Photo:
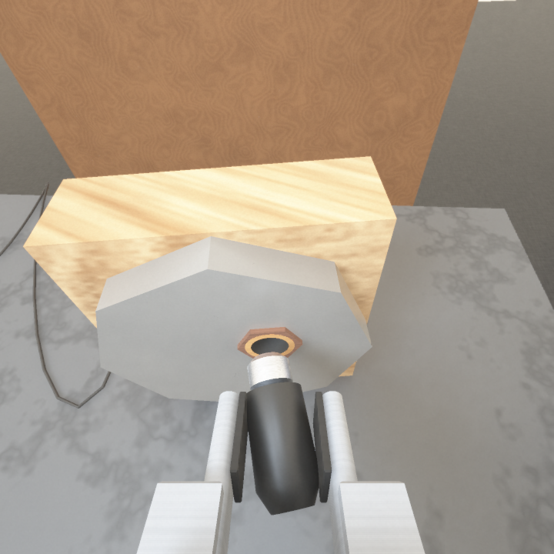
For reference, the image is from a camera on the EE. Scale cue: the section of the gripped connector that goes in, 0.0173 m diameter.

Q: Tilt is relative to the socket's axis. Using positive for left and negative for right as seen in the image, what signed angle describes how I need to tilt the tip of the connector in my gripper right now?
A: -7.4°
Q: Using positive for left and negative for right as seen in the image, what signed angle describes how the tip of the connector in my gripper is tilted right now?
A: 7.4°
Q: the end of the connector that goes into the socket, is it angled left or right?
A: left
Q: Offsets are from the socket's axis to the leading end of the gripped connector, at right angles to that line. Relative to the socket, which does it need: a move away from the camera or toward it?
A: away
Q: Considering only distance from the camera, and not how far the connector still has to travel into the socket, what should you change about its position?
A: Move it farther from the camera
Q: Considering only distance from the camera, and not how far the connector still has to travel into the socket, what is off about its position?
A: It is too close to the camera
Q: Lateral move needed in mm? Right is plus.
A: 1.4 mm
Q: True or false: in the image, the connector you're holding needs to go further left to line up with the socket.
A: False
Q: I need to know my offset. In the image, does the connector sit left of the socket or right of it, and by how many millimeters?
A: Left of it, 1.4 mm
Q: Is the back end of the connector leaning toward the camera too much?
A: No
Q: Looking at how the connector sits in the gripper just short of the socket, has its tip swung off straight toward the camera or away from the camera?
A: Its tip has swung 6.1° toward the camera.
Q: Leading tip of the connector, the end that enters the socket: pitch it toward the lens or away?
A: Away
